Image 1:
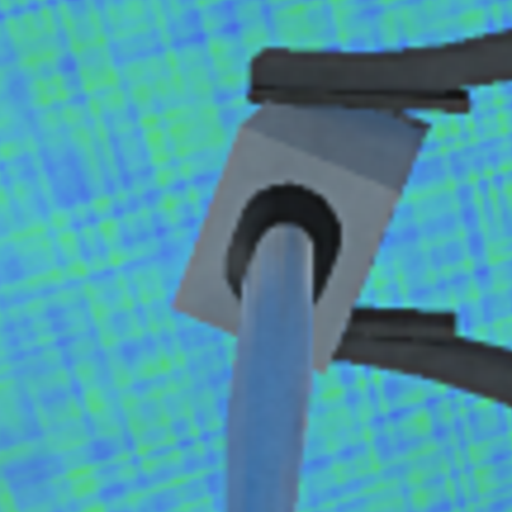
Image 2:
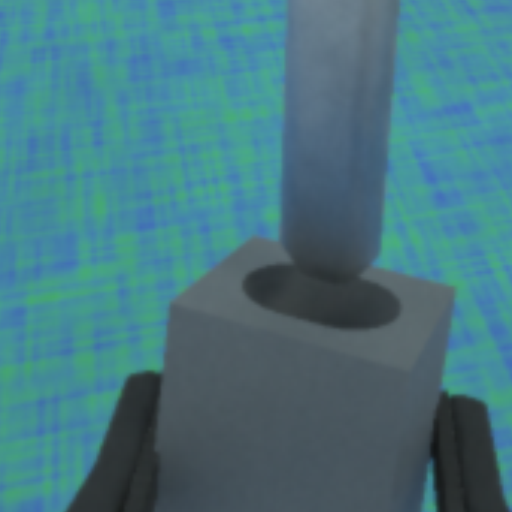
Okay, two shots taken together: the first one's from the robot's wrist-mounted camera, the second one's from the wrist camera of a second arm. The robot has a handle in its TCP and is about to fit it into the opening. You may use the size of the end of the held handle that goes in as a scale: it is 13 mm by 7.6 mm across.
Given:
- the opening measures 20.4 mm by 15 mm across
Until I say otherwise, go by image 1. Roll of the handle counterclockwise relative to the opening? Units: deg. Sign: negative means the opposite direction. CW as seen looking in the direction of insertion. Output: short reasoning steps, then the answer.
Across its leading end, its midline runs from (263, 250) to (293, 261)
Matched to the opening, that would run from (263, 250) to (294, 261)
So it's rolled about 2° clockwise
Final answer: -2
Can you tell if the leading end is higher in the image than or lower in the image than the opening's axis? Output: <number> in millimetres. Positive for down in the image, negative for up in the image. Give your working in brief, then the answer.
Leading end at (278, 256), opening at (282, 251)
Gap along the axis ≈ 3.4 mm
Pushed straight in, it lands at (283, 248)
Its miss has a component of 2.8 px up in the image
Scale that way ≈ 6.77 px/mm
Offset = 2.8 / 6.77 = 0.4 mm
Final answer: -0.4
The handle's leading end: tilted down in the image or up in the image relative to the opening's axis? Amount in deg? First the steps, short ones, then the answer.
Leading end at (278, 256)
50 mm back along its center line: (266, 438)
If it were straight, that would be at (183, 402)
The difference has a component of 33.6 px down in the image
At about 8.75 px/mm, that's 33.6 / 8.75 = 3.8 mm
Its rear end leans asin(3.8 / 50) = 4° that way, so its leading end points up in the image
Final answer: 4° up
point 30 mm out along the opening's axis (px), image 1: (233, 327)
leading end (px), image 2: (328, 270)
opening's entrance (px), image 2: (321, 294)
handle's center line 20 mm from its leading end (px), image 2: (336, 126)
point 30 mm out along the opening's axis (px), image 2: (351, 63)
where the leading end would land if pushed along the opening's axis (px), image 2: (324, 295)
